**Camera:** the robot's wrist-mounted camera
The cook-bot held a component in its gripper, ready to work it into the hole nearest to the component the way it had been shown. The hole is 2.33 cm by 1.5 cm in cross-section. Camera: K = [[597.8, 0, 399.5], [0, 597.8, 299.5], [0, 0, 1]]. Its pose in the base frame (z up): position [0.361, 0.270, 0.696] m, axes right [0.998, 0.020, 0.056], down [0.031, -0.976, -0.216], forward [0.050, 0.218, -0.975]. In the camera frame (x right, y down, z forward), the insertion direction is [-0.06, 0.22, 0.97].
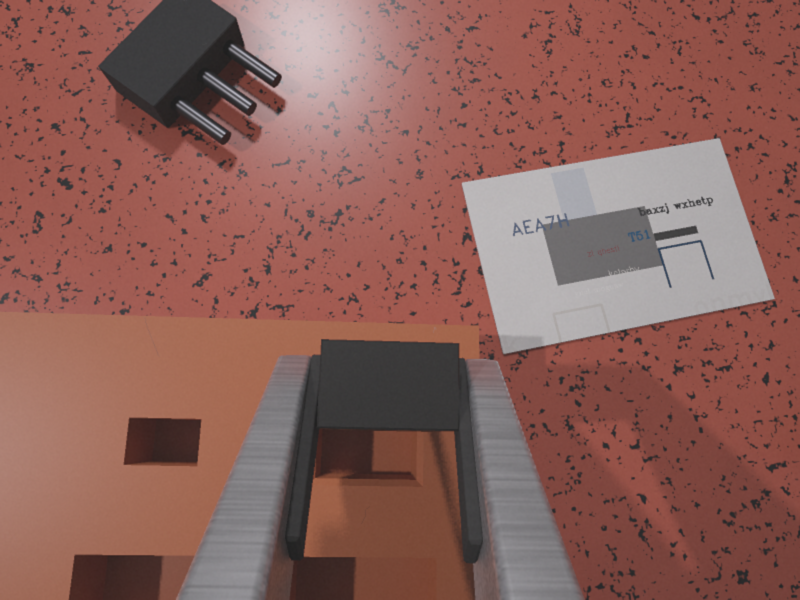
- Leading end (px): (382, 398)
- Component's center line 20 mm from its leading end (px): (385, 392)
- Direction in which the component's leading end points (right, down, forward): [-0.06, 0.22, 0.97]
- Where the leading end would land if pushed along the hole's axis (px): (381, 400)
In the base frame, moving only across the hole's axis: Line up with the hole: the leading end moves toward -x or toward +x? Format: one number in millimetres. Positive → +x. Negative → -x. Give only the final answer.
-3
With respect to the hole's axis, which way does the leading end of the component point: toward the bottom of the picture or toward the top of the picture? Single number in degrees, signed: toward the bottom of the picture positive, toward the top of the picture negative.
0
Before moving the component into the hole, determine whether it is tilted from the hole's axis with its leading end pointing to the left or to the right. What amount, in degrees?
0°
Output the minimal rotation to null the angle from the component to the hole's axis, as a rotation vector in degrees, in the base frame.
[0, 0, 0]
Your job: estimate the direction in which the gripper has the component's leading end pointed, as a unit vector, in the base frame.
[0.00, 0.00, -1.00]
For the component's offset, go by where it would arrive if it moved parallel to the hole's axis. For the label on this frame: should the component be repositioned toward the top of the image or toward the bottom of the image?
Bottom
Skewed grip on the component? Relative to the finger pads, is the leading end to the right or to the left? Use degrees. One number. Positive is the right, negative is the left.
-2
